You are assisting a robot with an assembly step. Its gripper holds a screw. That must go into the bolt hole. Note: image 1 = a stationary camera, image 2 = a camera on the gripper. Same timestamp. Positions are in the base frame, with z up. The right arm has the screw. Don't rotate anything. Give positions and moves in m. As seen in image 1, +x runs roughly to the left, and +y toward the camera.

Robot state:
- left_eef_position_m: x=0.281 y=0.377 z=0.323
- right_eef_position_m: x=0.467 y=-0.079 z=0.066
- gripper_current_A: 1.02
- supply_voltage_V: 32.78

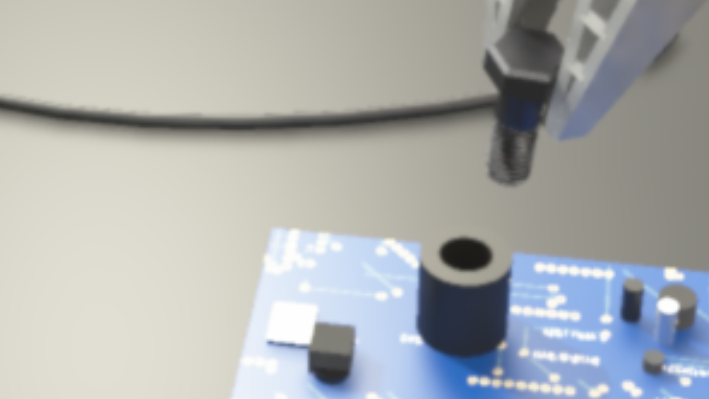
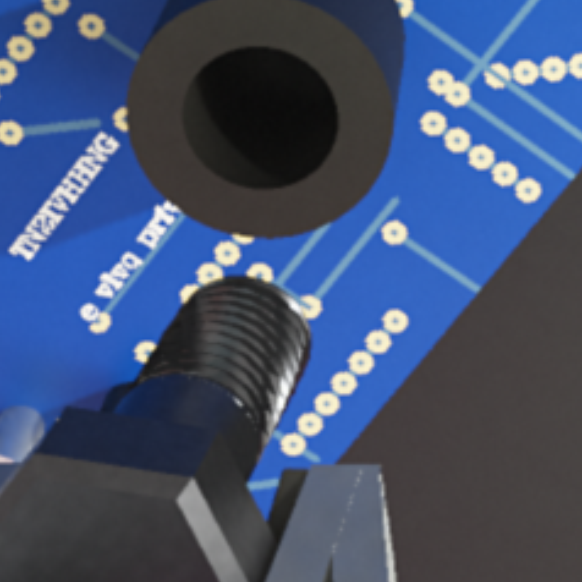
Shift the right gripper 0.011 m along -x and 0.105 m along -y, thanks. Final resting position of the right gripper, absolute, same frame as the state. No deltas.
x=0.456 y=-0.184 z=0.066
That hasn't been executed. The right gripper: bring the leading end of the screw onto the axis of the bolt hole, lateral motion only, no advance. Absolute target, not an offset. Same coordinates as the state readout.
x=0.474 y=-0.075 z=0.066
